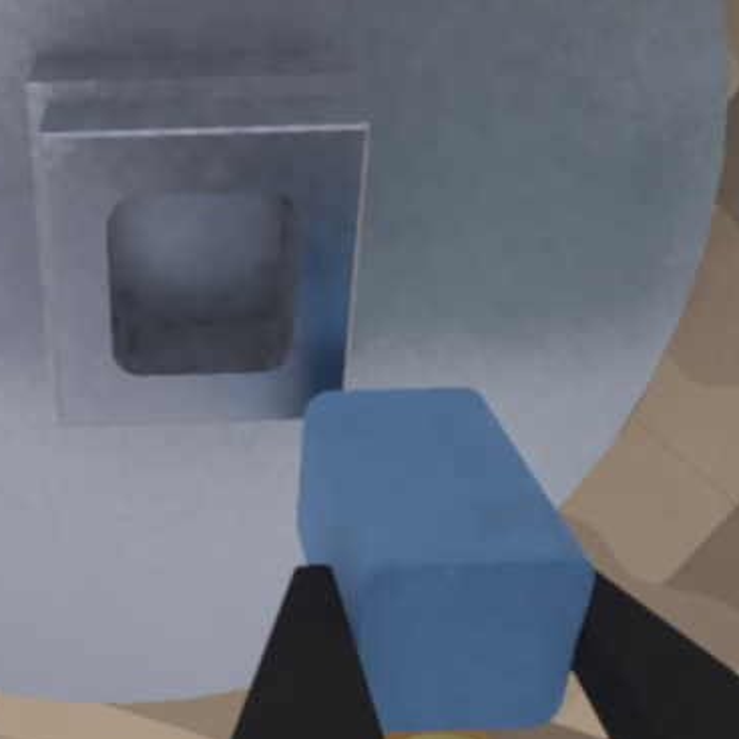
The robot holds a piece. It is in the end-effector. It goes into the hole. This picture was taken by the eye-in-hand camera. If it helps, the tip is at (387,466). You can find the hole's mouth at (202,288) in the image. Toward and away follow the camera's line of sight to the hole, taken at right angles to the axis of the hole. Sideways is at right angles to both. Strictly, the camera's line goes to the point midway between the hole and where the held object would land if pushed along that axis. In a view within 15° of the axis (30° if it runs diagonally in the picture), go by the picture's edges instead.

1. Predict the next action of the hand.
Shift the piece 11.9 mm left and 22.5 mm closer to the camera. Then slide it straight in.
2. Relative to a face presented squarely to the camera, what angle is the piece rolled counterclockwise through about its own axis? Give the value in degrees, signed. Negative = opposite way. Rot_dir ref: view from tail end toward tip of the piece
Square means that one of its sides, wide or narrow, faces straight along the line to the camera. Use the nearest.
-25
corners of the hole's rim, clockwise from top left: (105,197), (302,191), (291,371), (112,377)
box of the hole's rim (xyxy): [105, 191, 302, 377]
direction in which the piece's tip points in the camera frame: [-0.01, -0.53, 0.85]
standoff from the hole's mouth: 6.8 mm
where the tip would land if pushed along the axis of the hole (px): (373,435)
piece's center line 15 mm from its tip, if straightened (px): (422,548)
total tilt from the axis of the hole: 0 deg
